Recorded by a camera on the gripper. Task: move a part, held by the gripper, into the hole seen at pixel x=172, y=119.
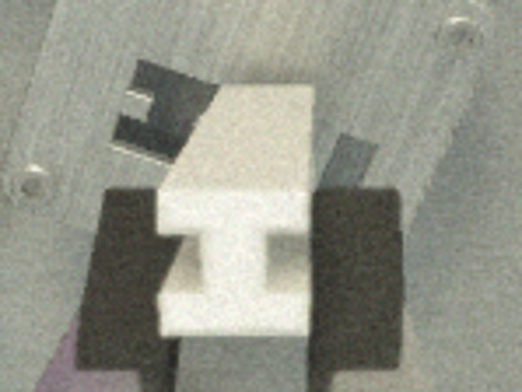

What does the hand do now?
Tilt the part's rear end 2° to the right and 18° away from the viewer, pivoting on its tip. Turn it 21° clockwise, as seen from its rear end. Move the part 13.8 mm to the left and 2.8 mm away from the viewer. Then slide it straight in.
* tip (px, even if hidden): x=268, y=130
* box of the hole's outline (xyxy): [112, 61, 232, 175]
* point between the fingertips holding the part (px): x=253, y=210
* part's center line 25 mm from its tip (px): x=261, y=156
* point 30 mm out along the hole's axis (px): x=148, y=221
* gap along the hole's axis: 4.0 mm
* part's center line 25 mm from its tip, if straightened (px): x=259, y=216
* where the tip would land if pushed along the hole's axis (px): x=269, y=118
